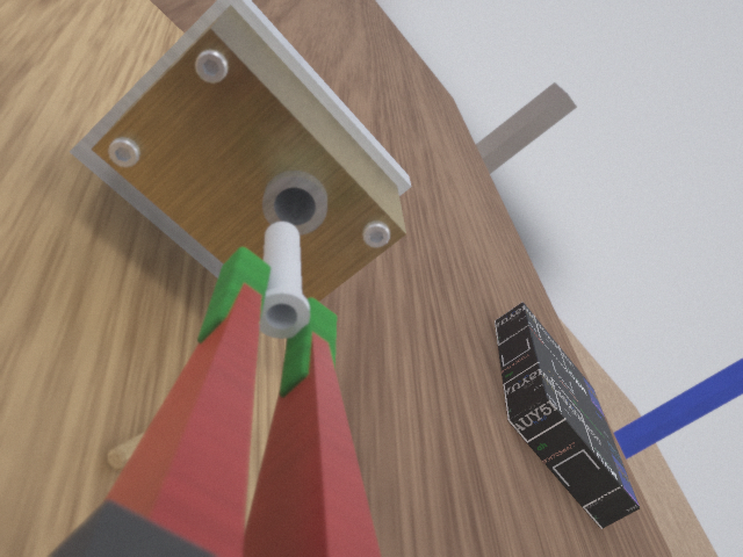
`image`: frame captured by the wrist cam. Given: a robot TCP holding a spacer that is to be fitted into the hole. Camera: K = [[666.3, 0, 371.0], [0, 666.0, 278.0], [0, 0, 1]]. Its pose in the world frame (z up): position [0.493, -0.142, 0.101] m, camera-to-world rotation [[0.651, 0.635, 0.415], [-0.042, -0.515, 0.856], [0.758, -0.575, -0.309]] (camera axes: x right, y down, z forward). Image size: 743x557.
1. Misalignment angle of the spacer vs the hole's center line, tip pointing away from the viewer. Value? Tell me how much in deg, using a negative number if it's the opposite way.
-1
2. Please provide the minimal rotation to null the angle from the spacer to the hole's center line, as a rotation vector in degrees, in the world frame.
[2, 0, -4]
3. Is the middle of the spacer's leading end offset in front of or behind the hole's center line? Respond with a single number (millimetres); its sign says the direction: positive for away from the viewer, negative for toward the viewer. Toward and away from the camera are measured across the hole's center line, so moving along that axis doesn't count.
3.1
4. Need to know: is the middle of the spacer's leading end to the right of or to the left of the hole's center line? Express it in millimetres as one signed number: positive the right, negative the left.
-1.9
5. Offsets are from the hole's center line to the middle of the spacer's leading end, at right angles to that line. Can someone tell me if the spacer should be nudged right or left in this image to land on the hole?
It should be nudged right.
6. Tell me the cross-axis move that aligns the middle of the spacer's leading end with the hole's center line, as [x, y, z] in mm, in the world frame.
[-0.4, 0.0, 3.6]
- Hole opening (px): (294, 206)
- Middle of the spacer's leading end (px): (282, 236)
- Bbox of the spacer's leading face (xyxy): [264, 221, 299, 251]
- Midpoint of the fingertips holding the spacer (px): (281, 292)
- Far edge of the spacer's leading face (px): (280, 251)
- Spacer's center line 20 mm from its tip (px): (281, 284)
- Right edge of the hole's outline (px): (315, 209)
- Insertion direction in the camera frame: [-0.04, -0.52, 0.86]
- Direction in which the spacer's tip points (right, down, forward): [-0.11, -0.53, 0.84]
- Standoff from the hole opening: 10.6 mm
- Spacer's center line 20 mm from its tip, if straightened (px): (275, 282)
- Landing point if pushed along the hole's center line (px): (285, 216)
